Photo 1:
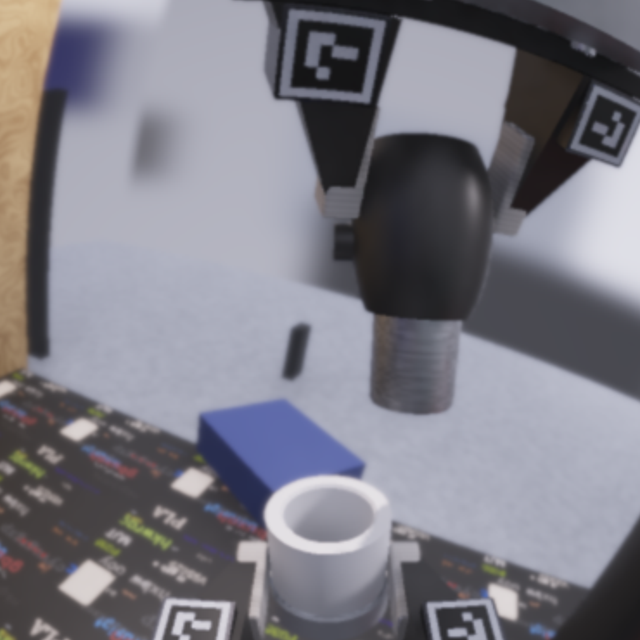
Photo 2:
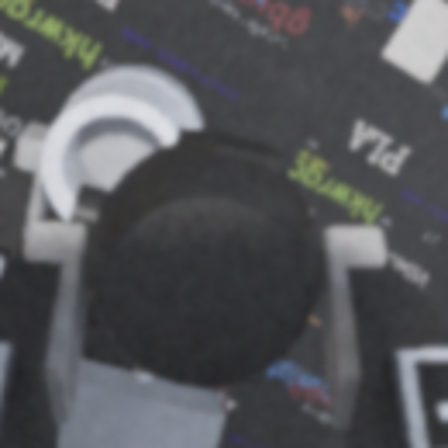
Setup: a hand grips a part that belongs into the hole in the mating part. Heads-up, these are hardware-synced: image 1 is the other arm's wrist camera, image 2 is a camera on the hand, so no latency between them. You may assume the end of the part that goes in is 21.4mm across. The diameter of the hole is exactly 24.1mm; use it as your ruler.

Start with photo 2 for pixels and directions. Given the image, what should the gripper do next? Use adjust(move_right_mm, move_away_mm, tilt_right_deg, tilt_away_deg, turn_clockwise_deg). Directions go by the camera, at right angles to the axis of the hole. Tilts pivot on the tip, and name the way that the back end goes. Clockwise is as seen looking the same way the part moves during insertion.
adjust(-19.5, 10.0, -1, 7, 0)
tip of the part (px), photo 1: (411, 401)
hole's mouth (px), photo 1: (328, 511)
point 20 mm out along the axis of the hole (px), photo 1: (328, 444)
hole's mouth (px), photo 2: (114, 169)
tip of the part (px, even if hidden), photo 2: (205, 197)
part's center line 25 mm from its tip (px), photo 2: (205, 227)
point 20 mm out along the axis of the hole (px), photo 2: (99, 196)
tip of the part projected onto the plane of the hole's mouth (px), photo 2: (212, 159)
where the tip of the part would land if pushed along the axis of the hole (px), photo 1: (402, 493)

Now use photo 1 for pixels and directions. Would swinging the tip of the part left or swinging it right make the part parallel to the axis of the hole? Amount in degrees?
right, 1°

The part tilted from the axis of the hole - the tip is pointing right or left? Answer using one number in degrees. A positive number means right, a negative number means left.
-1
